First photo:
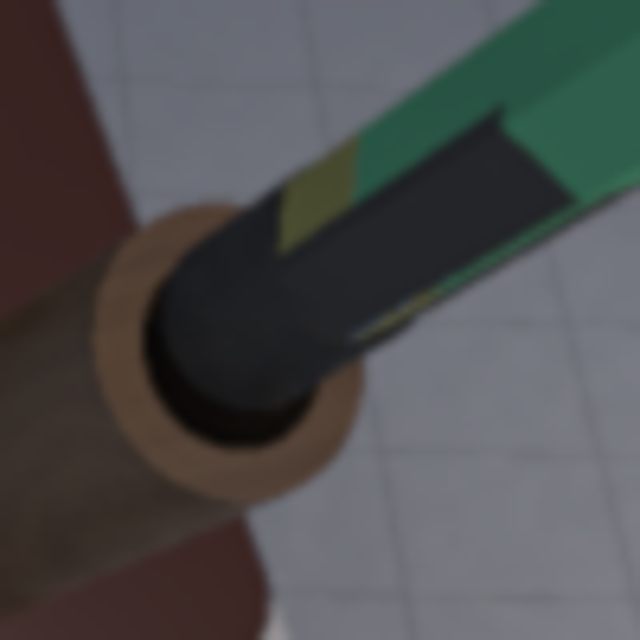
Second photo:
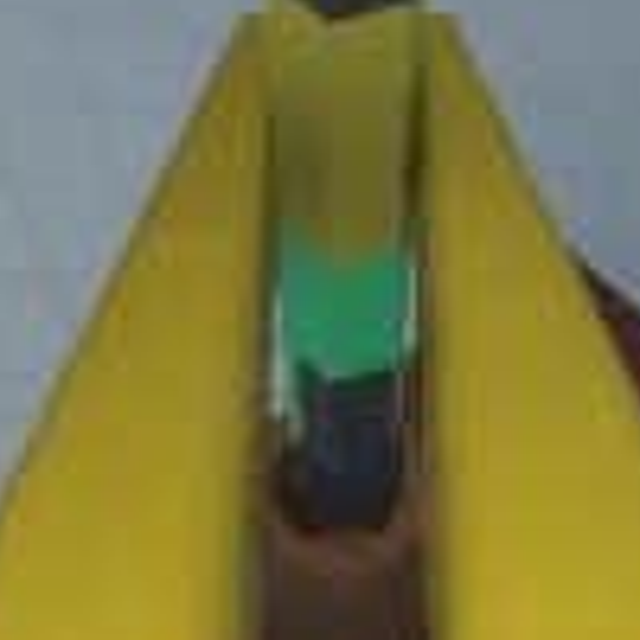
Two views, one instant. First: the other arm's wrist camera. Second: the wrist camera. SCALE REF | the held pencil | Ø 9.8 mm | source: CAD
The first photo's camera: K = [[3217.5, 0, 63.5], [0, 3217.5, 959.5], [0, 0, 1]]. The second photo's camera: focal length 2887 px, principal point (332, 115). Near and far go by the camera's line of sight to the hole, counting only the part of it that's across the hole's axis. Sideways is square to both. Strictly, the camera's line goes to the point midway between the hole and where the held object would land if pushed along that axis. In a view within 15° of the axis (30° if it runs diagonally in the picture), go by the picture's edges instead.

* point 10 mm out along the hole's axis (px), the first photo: (320, 303)
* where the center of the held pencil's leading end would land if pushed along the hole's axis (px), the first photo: (223, 333)
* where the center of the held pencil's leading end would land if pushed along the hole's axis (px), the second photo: (345, 475)
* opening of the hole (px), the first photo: (232, 351)
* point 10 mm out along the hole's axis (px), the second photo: (333, 449)
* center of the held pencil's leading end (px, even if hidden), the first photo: (236, 326)
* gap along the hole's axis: 1.5 mm
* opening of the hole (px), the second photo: (337, 485)
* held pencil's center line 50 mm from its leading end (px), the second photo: (346, 242)
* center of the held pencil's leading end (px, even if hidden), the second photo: (344, 470)
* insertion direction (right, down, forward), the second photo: [0.04, 0.41, 0.91]
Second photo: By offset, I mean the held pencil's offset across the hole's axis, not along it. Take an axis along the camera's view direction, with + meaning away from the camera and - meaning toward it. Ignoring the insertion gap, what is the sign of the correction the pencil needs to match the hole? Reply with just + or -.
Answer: -
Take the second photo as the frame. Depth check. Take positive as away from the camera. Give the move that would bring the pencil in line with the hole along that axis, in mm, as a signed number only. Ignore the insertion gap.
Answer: -0.8
